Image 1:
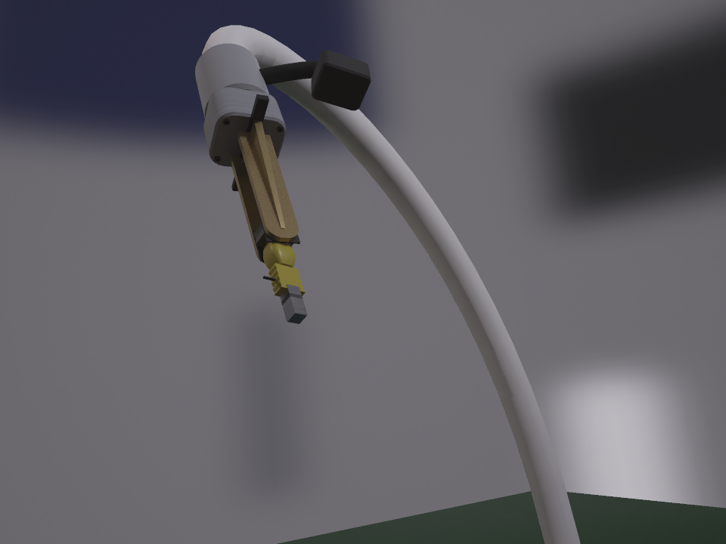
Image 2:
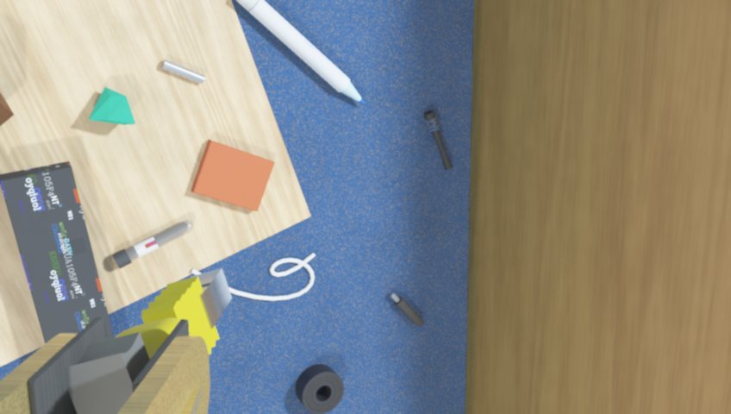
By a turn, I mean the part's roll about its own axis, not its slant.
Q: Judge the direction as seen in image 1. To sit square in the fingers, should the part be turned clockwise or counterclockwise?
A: counterclockwise

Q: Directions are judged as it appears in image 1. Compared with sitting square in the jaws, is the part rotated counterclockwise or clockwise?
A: clockwise

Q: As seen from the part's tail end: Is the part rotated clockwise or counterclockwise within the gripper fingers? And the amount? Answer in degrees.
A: 16.2° counterclockwise

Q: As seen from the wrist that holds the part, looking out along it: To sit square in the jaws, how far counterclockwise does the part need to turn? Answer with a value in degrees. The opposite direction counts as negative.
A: -16.2
